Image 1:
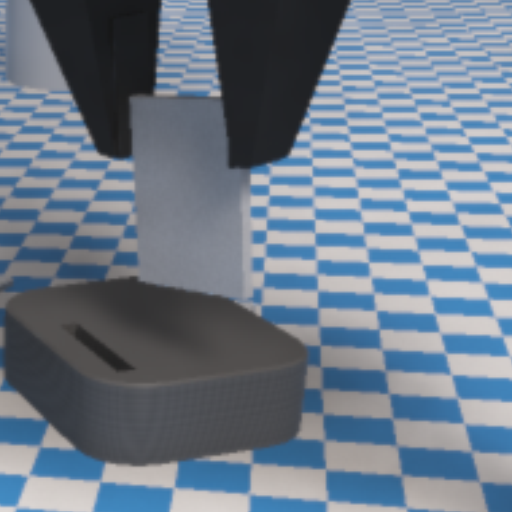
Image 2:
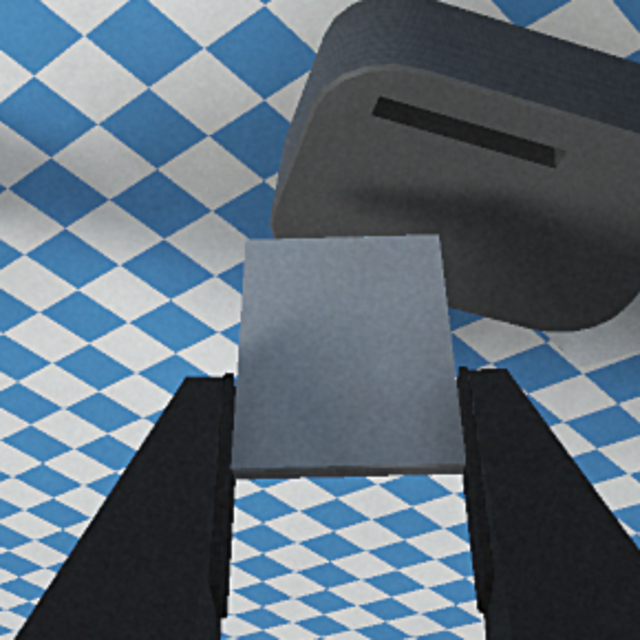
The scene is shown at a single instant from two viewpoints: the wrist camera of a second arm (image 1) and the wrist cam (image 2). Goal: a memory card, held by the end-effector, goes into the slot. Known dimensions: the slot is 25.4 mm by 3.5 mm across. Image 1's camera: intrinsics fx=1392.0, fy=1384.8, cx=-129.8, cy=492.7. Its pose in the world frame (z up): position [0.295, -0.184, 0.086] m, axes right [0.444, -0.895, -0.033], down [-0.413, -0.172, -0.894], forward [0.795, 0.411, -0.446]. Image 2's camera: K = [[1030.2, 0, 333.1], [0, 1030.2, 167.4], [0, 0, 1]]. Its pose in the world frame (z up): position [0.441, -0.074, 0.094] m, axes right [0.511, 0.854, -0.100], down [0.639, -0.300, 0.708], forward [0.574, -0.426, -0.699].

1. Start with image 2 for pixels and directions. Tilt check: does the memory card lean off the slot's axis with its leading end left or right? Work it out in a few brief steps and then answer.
Leading end at (342, 241)
30 mm back along its center line: (348, 455)
If it were straight, that would be at (315, 459)
The difference has a component of 32.6 px right
At about 9.58 px/mm, that's 32.6 / 9.58 = 3.4 mm
Its back end leans asin(3.4 / 30) = 7° that way, so its leading end points left
Final answer: left

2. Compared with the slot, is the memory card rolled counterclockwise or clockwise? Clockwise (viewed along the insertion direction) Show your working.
Across its leading end, its midline runs from (246, 244) to (438, 239)
Matched to the slot, that would run from (248, 223) to (432, 259)
So it's rolled about 18° counterclockwise
Final answer: counterclockwise

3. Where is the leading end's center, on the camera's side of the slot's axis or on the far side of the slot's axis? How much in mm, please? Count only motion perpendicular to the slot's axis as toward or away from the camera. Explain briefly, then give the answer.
Image 2: leading end at (342, 241), slot at (469, 133)
Image 1: leading end at (193, 289), slot at (96, 346)
Let g be the gap along the axis, d the offset away from image 2's camera, and s the offset to the right in image 2
s ≈ -15.0 mm
In image 2 it looks 13.7 mm out along the axis: 0.68 g + 0.73 d + 0.06 s = 13.7
In image 1 it looks 10.0 mm out along the axis: 0.94 g + 0.23 d + 0.26 s = 10.0
Solving: g = 12.8 mm, d = 8.1 mm
Final answer: far side, 8.1 mm

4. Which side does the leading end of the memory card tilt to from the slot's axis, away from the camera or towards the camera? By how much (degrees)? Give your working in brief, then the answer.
Leading end at (342, 241)
30 mm back along its center line: (348, 455)
If it were straight, that would be at (315, 459)
The difference has a component of 4.8 px towards the camera
At about 4.82 px/mm, that's 4.8 / 4.82 = 1.0 mm
Its back end leans asin(1.0 / 30) = 2° that way, so its leading end points away from the camera
Final answer: away, 2°

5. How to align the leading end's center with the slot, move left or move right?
right

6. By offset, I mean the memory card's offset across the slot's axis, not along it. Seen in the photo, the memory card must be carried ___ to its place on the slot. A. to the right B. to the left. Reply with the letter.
A
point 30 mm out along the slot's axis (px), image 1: (102, 180)
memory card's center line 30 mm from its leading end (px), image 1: (187, 109)
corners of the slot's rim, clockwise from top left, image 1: (59, 325), (76, 323), (136, 369), (117, 372)
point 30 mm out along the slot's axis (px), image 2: (467, 325)
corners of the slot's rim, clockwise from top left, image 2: (379, 95), (567, 151), (555, 168), (370, 115)
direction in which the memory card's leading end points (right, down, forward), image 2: [-0.01, -0.69, 0.73]
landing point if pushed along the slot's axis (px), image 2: (351, 169)
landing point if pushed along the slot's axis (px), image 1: (188, 360)

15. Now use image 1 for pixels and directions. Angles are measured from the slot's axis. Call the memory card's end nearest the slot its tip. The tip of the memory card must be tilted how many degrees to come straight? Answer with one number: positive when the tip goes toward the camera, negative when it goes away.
-3°

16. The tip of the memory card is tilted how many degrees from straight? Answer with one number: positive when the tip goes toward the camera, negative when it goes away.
+3°

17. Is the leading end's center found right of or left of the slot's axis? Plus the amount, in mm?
right, 16.1 mm

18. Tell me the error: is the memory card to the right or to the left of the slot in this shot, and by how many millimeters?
To the right, 16.1 millimeters
